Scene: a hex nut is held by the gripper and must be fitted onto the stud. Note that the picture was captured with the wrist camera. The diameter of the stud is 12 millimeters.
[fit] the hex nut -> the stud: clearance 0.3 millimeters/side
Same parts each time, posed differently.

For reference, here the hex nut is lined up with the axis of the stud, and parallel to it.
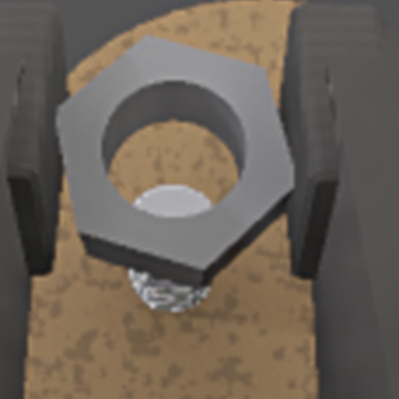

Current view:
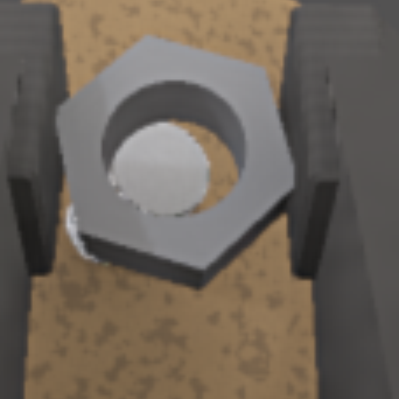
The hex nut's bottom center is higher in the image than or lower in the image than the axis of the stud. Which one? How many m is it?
lower, 0.006 m
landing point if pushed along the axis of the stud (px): (138, 216)

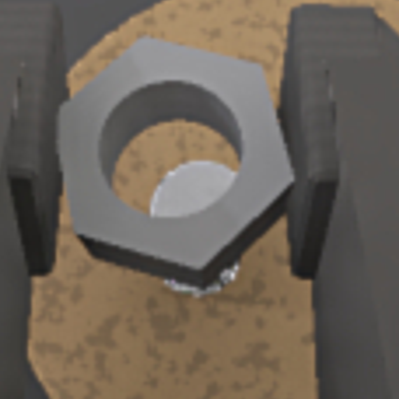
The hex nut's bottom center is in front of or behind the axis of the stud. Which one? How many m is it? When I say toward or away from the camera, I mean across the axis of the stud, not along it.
in front, 0.002 m
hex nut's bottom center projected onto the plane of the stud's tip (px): (176, 220)

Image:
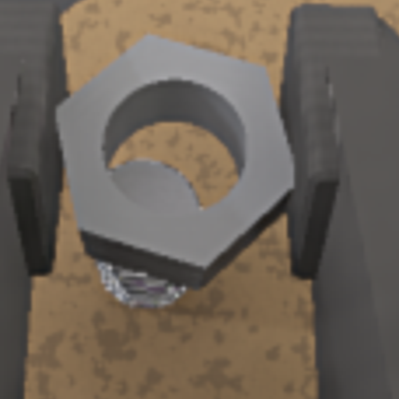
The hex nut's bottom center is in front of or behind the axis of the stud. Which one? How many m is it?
behind, 0.002 m
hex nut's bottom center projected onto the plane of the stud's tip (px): (172, 191)

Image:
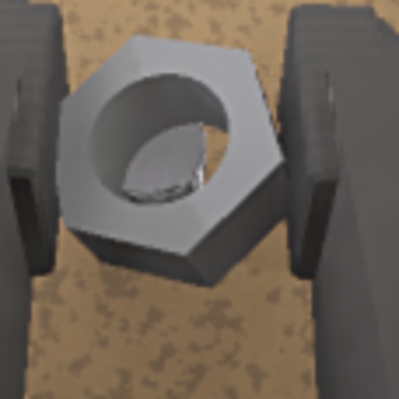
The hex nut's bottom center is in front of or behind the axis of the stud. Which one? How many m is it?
in front, 0.006 m
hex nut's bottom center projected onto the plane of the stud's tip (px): (186, 194)

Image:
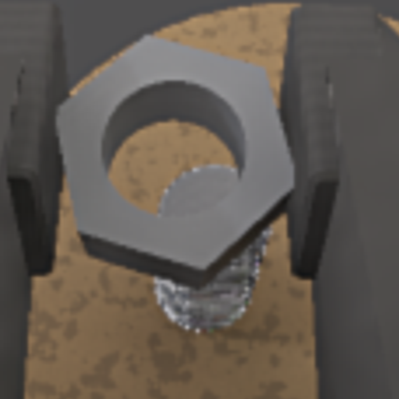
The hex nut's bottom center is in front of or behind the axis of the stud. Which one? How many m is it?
behind, 0.001 m
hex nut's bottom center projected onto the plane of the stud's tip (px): (172, 201)
